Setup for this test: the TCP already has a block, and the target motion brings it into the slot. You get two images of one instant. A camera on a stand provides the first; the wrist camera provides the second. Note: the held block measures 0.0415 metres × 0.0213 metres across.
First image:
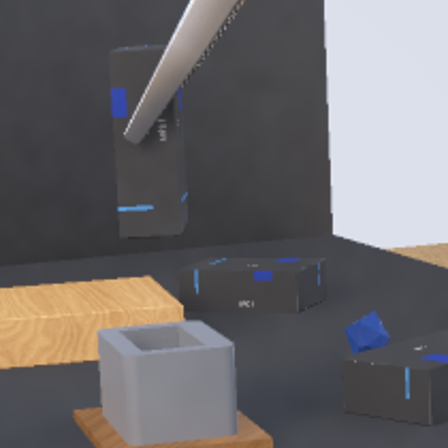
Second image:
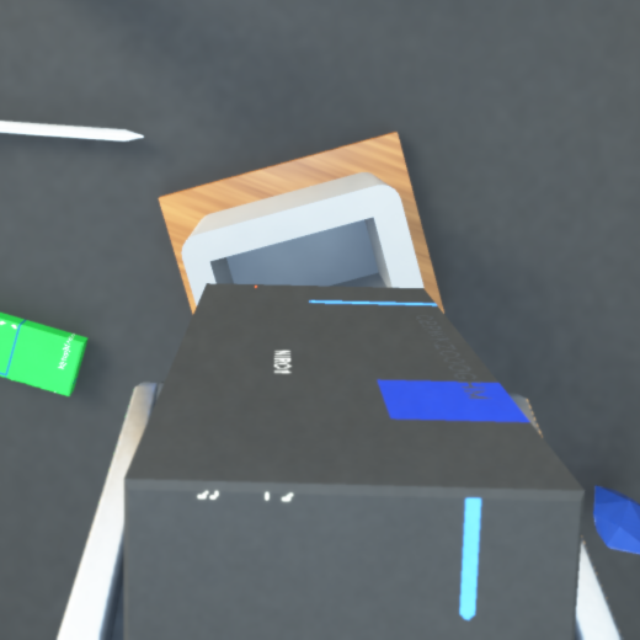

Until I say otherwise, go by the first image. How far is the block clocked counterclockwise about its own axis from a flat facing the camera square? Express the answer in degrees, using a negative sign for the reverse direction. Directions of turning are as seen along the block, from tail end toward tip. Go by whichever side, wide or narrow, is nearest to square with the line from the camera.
-5
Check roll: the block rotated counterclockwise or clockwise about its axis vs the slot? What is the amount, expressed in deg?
clockwise, 17°
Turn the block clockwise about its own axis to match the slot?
no
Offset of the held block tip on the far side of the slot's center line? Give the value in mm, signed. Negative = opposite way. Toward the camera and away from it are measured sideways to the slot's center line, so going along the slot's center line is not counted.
0.5
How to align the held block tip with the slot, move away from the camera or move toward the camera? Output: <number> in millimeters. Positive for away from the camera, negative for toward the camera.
-0.5
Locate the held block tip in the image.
[155, 230]
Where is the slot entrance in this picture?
[160, 337]
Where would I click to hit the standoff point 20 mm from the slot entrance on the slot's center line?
[157, 283]
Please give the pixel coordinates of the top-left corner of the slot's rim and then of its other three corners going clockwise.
[118, 331], [178, 325], [205, 345], [141, 351]
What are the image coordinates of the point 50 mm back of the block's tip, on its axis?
[147, 90]
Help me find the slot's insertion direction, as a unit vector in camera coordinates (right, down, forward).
[0.06, 0.98, 0.18]
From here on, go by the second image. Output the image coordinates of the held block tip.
[313, 338]
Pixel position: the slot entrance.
[303, 281]
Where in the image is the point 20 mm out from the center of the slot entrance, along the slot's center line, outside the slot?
[306, 306]
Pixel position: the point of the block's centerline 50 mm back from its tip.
[335, 497]
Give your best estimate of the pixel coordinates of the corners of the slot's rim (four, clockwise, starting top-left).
[209, 261], [373, 216], [396, 302], [234, 345]
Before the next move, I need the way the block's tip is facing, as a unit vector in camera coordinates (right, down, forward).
[0.01, -0.09, 1.00]
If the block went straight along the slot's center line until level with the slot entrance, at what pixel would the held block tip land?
[305, 282]
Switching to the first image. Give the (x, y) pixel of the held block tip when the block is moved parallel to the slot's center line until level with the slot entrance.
[161, 337]
